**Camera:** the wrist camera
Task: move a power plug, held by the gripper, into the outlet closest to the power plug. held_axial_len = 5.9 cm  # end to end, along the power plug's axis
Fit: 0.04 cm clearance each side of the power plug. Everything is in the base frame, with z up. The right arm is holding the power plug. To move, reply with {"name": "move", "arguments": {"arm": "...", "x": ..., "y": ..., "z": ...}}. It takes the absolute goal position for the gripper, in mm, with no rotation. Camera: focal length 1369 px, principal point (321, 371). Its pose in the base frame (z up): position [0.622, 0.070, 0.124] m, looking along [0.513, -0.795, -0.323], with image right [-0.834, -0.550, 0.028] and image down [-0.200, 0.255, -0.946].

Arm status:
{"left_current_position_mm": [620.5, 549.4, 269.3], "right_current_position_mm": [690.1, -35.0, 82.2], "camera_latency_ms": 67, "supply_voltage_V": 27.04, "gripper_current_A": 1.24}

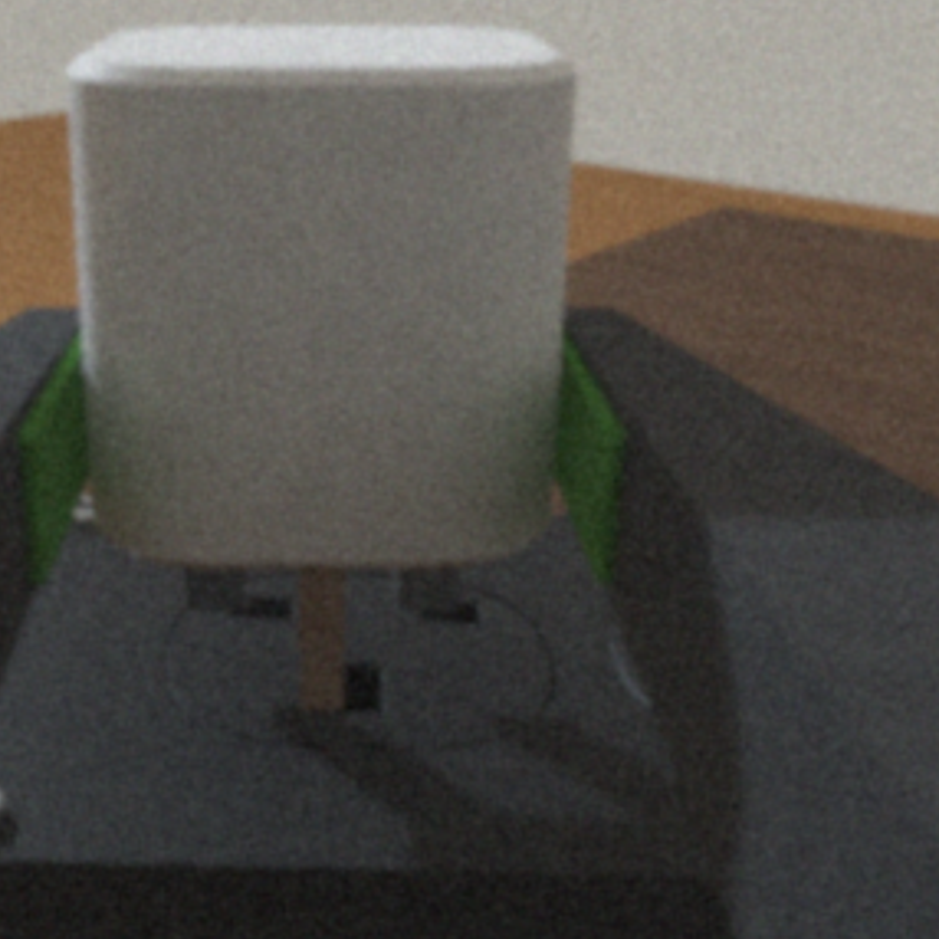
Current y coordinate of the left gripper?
549.4 mm
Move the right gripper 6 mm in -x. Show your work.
Now at [690.1, -35.0, 82.2]
Move by [-6.0, 0.0, 0.0]
x: 690.1 - 6.0 = 684.1
y: -35.0 + 0.0 = -35.0
z: 82.2 + 0.0 = 82.2
=> {"name": "move", "arguments": {"arm": "right", "x": 684.1, "y": -35.0, "z": 82.2}}
